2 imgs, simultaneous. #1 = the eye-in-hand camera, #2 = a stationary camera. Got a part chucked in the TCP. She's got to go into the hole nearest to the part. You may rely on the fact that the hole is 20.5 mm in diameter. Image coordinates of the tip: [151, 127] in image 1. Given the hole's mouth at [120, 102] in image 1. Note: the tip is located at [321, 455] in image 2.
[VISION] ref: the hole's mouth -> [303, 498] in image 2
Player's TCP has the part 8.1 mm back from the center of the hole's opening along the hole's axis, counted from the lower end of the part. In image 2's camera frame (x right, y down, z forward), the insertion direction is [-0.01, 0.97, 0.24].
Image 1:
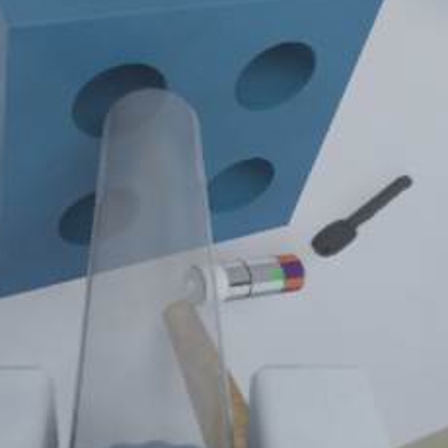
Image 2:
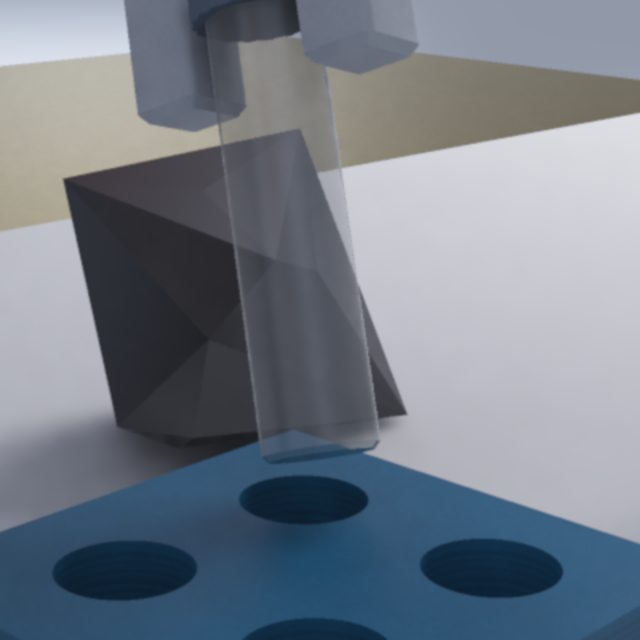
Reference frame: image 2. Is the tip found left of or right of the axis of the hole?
Right
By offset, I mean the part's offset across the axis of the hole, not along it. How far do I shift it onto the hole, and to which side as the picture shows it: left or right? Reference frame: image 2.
2.8 mm to the left
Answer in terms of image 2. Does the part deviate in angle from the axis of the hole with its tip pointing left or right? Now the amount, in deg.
8° right
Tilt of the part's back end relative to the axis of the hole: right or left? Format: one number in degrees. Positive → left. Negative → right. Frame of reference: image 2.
+8
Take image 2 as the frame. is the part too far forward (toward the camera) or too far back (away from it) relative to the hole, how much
too far forward, 2.4 mm
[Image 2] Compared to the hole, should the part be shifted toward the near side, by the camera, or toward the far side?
Toward the far side, 2.4 mm.
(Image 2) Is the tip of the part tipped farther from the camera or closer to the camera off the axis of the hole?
Closer
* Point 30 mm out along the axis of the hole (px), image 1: [177, 220]
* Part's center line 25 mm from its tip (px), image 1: [151, 212]
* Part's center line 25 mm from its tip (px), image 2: [300, 298]
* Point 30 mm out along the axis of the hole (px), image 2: [305, 315]
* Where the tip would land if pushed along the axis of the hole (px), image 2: [321, 504]
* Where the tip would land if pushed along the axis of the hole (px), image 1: [137, 99]
